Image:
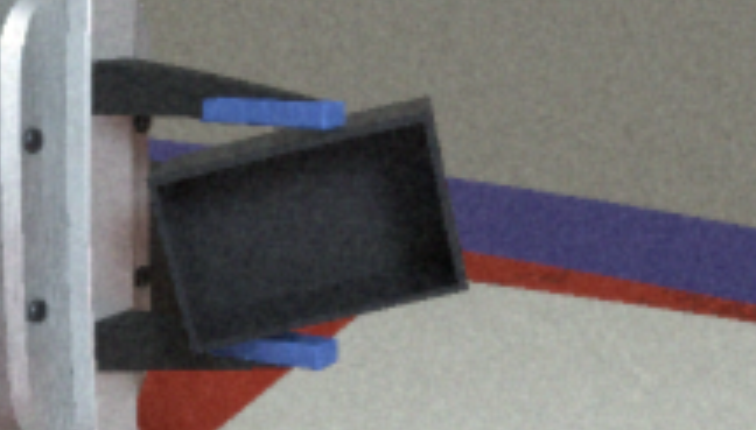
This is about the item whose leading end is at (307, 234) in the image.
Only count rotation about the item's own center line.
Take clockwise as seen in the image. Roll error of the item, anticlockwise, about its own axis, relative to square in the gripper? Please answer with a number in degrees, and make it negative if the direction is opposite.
15

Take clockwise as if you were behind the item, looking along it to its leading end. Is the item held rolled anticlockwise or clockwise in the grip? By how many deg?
15° clockwise

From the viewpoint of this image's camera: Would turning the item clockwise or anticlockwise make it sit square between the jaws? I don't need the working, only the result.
clockwise
